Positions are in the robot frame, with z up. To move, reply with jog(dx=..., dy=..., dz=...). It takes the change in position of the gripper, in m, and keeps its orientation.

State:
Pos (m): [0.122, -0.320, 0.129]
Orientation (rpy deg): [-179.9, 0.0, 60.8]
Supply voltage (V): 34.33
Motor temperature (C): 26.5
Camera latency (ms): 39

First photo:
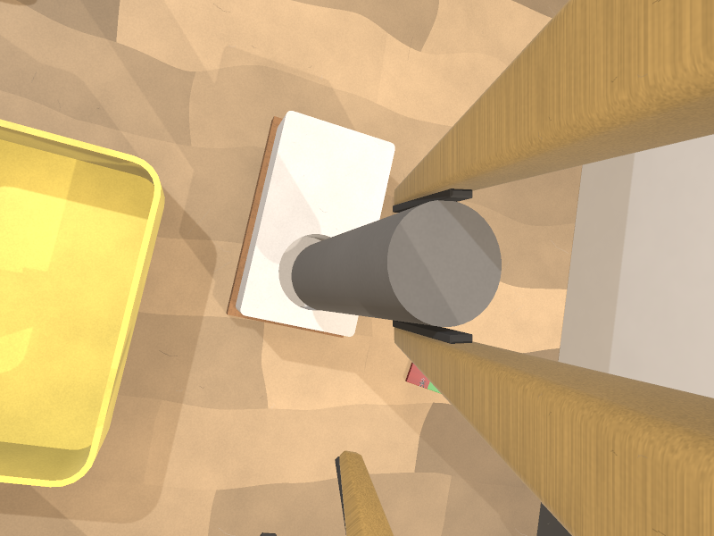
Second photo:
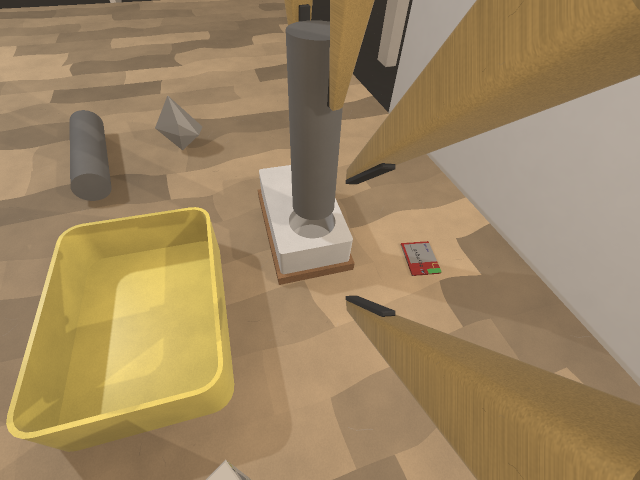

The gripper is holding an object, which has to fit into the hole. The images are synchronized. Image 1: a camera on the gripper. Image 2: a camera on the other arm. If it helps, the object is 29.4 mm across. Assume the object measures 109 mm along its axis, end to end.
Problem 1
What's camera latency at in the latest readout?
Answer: 39 ms
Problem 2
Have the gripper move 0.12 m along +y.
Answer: jog(dx=0.000, dy=0.120, dz=0.000)
